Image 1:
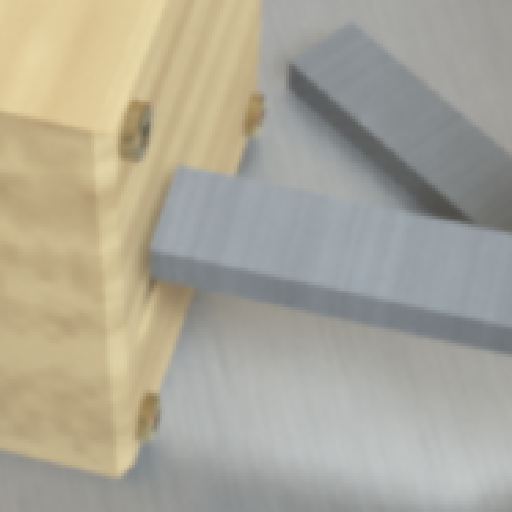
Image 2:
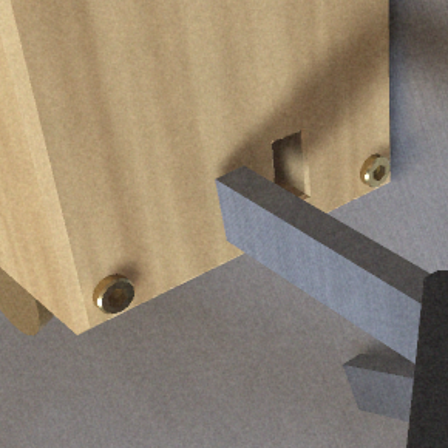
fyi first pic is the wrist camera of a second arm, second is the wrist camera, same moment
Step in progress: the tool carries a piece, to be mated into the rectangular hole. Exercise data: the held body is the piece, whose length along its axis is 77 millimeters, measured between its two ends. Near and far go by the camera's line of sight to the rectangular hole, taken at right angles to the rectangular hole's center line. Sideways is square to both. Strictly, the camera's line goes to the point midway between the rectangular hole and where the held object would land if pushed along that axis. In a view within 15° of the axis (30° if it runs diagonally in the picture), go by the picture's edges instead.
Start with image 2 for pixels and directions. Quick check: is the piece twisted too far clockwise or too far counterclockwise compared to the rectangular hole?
counterclockwise
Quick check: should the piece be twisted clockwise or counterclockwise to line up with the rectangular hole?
clockwise
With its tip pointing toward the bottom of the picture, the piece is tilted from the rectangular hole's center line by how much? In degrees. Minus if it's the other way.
+1.0
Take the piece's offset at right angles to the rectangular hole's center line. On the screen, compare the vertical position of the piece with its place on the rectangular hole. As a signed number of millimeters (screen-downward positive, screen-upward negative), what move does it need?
-8.8 mm
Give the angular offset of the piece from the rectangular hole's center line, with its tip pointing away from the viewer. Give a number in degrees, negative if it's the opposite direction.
+0.7
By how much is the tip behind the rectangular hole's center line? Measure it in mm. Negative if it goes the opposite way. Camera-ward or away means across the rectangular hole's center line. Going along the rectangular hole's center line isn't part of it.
-7.6
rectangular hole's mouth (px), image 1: (155, 282)
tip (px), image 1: (164, 220)
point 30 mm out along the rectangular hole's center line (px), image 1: (425, 345)
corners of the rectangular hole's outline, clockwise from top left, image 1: (170, 225), (171, 257), (141, 339), (139, 309)
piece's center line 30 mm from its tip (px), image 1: (450, 281)
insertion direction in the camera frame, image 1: [-0.96, -0.23, 0.13]
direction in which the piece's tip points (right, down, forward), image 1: [-0.97, -0.22, 0.12]
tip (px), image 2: (235, 203)
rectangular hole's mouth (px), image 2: (291, 170)
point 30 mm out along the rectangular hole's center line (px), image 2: (426, 250)
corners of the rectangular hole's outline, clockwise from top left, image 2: (273, 144), (303, 132), (307, 195), (279, 208)
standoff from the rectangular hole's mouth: 1.3 mm
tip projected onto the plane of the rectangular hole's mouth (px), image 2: (229, 200)
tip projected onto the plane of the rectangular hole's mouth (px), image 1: (152, 218)
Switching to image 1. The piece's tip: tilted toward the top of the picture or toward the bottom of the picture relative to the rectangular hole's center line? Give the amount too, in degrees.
down, 0.8 degrees
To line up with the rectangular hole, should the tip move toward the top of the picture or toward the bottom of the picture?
down
